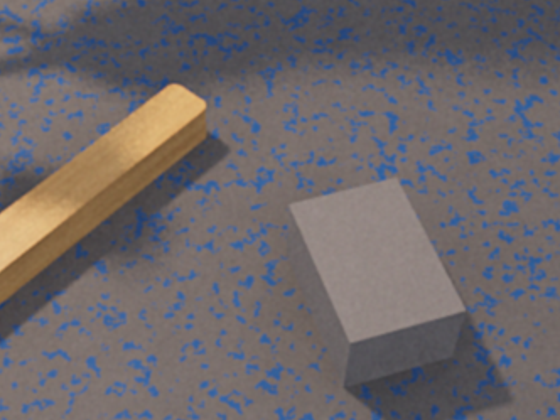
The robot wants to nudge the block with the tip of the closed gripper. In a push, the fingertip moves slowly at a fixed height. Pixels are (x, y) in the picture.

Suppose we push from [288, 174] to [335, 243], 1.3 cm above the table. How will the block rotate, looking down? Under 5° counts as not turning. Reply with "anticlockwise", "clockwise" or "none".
none
